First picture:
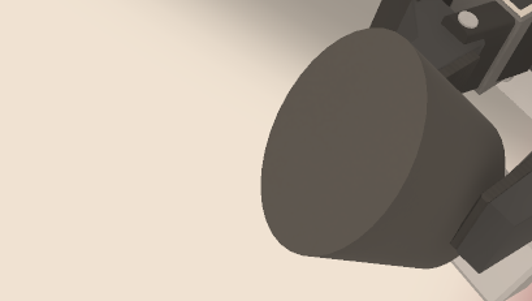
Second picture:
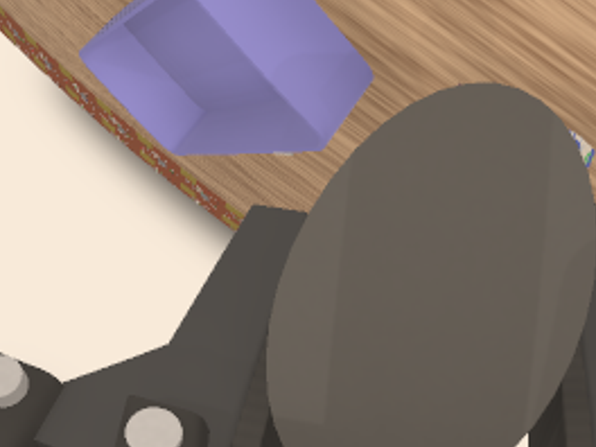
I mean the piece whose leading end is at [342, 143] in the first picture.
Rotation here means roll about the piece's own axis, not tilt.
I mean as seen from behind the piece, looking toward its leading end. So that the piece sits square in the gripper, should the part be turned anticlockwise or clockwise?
anticlockwise
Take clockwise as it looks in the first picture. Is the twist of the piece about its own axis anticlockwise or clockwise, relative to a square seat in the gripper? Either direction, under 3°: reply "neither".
anticlockwise
